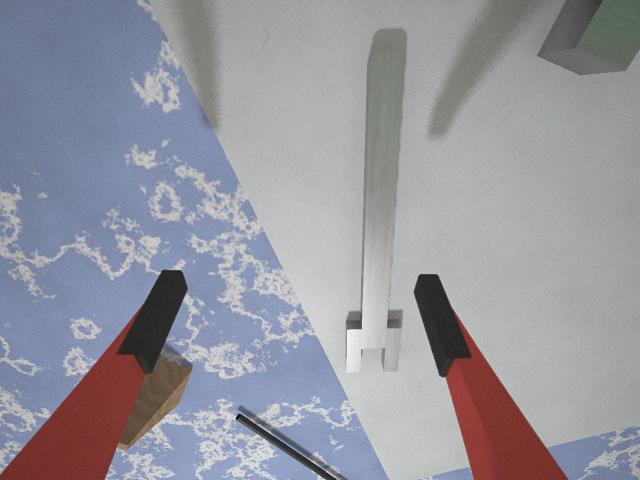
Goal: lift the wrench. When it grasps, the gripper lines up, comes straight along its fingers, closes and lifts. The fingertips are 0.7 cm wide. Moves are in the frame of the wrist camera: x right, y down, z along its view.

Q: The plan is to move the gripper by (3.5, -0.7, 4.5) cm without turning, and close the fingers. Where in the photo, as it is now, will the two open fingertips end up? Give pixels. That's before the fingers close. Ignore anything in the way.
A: (296, 252) and (459, 255)

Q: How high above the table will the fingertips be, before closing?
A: 0.5 cm

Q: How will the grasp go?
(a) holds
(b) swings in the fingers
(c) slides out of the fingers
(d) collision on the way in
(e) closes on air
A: a

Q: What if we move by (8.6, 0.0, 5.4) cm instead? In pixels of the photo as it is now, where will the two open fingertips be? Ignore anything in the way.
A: (397, 266) and (551, 269)

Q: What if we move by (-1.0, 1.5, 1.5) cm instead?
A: (176, 312) and (378, 315)
